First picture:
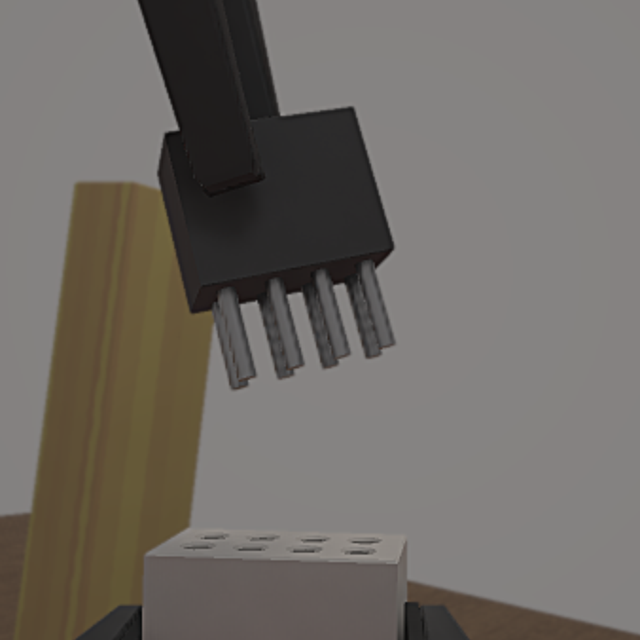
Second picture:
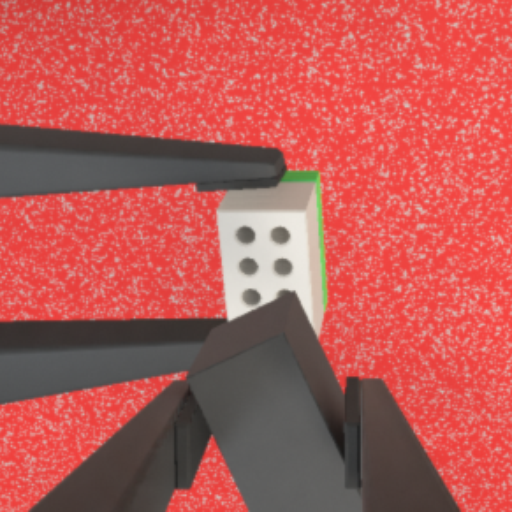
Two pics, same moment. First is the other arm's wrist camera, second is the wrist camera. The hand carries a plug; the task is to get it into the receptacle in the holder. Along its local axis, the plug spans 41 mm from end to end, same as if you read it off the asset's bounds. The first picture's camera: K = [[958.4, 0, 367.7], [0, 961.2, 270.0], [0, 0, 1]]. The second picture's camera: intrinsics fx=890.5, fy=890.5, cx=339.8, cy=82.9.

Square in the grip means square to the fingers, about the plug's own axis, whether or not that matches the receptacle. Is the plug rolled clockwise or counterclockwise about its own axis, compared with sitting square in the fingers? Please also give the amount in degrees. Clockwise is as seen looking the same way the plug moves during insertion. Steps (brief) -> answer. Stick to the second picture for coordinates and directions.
Across its tip, its midline runs from (272, 374) to (321, 352)
Square in the fingers, that would run from (270, 363) to (323, 363)
So it's rolled about 25° counterclockwise
=> 25 deg counterclockwise

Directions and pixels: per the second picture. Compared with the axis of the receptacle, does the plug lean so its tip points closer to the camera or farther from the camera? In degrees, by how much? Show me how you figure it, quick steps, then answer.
Tip at (296, 363)
30 mm back along its center line: (285, 422)
If it were straight, that would be at (269, 470)
The difference has a component of 44.6 px closer to the camera
At about 4.82 px/mm, that's 44.6 / 4.82 = 9.3 mm
Its rear end leans asin(9.3 / 30) = 18° that way, so its tip points farther from the camera
=> 18 deg farther

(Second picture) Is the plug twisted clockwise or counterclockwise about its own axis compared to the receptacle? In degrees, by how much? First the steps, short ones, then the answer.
Across its tip, its midline runs from (272, 374) to (321, 352)
Matched to the receptacle, that would run from (270, 364) to (323, 362)
So it's rolled about 24° counterclockwise
=> 24 deg counterclockwise

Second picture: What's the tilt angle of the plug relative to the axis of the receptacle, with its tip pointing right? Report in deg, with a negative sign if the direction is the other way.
0

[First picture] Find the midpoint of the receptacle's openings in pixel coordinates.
(282, 543)

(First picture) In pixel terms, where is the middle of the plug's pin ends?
(313, 367)

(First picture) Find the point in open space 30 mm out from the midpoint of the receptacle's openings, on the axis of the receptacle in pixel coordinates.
(286, 344)

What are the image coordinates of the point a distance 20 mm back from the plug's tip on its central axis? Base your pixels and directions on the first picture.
(284, 254)

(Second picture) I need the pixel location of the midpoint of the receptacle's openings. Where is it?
(266, 283)

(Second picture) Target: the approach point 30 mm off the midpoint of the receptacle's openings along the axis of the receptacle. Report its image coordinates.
(238, 361)

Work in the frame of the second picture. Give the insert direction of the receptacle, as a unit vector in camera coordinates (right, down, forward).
[0.11, -0.31, 0.95]

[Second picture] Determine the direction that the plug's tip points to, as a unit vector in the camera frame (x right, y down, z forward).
[0.01, -0.01, 1.00]

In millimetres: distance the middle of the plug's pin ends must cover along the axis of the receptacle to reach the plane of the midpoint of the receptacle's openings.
26.5 mm

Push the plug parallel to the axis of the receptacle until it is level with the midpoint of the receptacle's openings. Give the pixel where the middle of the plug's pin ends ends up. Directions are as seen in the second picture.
(315, 293)

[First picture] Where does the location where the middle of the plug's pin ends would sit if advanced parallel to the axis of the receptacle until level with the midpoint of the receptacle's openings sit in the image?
(311, 530)
